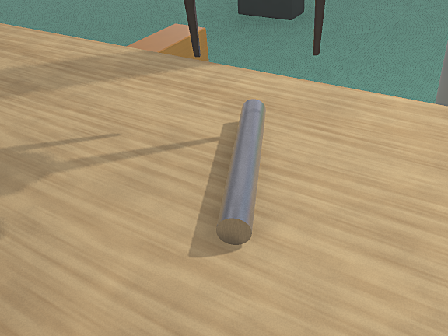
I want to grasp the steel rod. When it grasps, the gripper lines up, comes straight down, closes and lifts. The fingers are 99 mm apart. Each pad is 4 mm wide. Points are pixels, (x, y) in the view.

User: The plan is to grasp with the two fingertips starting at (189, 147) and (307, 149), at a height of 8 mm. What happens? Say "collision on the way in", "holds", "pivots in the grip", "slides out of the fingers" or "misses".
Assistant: holds
